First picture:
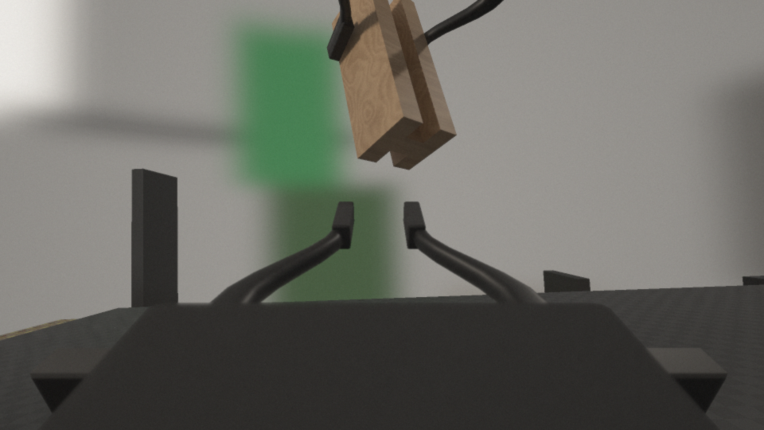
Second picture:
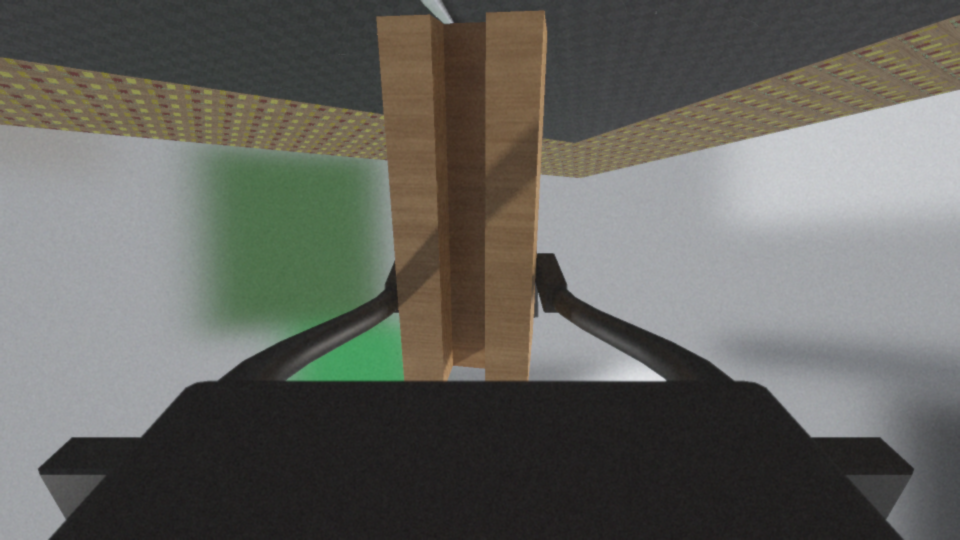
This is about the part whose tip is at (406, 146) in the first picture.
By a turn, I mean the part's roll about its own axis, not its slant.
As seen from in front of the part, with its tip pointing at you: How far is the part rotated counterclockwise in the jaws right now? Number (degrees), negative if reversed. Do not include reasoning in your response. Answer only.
-10
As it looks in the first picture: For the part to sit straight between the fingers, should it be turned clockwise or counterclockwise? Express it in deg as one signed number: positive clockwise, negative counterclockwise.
-10
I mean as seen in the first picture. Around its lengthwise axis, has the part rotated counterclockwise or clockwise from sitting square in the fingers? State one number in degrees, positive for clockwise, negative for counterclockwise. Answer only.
10
